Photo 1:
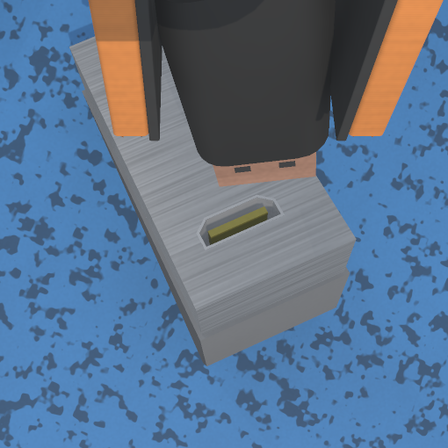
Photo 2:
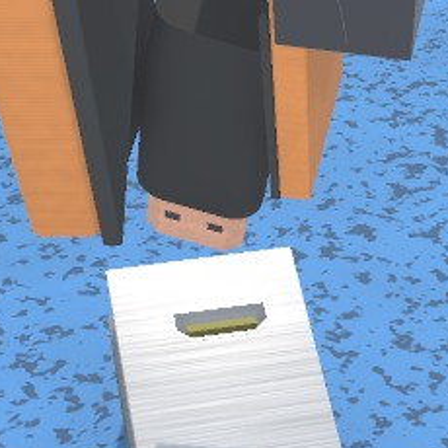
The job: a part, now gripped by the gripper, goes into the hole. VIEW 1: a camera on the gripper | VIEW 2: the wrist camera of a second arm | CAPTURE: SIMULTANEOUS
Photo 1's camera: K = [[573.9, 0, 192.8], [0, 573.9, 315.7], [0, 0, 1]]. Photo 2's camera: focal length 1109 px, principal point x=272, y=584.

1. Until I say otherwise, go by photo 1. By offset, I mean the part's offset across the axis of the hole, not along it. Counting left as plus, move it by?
4.5 mm
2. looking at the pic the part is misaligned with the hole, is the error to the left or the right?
to the right
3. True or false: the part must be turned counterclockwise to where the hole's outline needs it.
True
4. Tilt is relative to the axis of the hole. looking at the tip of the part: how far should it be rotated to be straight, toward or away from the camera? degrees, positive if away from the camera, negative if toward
-3.1°
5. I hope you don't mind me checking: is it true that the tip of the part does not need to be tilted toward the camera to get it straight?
No
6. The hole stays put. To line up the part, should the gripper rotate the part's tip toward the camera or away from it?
Rotate the tip 3.1° toward the camera.
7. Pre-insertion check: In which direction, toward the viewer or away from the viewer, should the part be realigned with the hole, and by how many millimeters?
Away from the viewer, 1.5 mm
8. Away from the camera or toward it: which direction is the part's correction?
Away from the camera.
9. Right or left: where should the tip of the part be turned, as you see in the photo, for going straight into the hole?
left
